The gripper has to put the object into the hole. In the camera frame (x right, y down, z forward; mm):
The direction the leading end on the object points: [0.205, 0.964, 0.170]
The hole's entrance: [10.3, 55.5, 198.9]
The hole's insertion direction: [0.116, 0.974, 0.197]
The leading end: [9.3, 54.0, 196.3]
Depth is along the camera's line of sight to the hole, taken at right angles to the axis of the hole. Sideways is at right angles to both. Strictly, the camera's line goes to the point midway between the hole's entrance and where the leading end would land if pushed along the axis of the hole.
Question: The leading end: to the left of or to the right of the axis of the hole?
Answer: Left
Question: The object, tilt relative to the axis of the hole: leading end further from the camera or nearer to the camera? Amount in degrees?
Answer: Nearer, 1°
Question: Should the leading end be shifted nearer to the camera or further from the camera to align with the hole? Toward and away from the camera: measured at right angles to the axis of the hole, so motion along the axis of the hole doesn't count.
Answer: Further
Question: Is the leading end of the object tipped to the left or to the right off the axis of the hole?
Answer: Right
